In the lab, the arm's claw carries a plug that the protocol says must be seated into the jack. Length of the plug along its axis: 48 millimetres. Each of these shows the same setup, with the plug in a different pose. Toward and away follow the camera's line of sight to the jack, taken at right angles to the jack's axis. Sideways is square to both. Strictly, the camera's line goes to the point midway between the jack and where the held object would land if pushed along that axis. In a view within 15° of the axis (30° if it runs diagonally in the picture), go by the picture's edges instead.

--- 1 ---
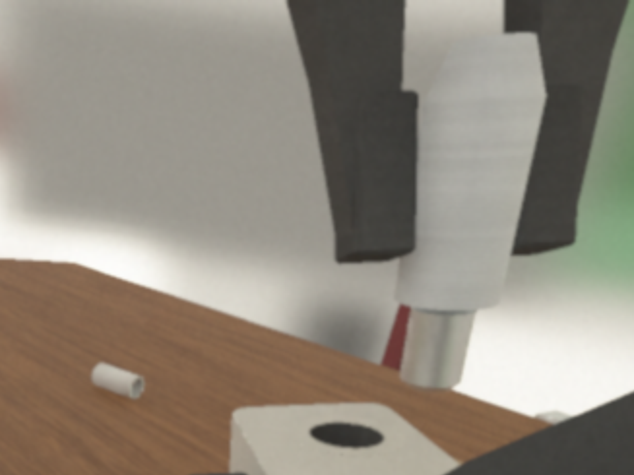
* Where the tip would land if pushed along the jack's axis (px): (428, 387)

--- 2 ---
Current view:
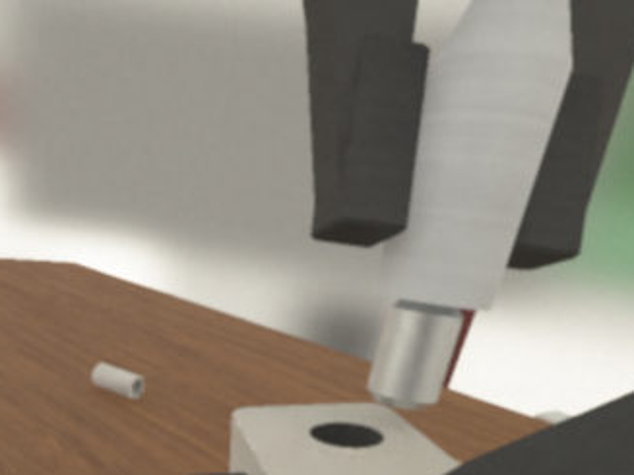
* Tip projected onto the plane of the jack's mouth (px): (394, 426)

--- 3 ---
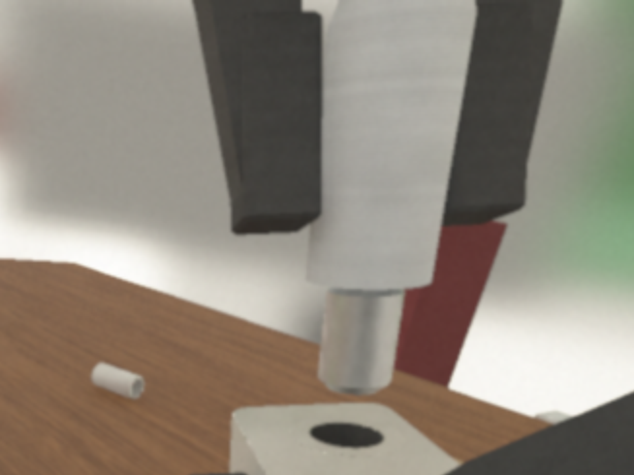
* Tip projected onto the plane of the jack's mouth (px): (346, 435)
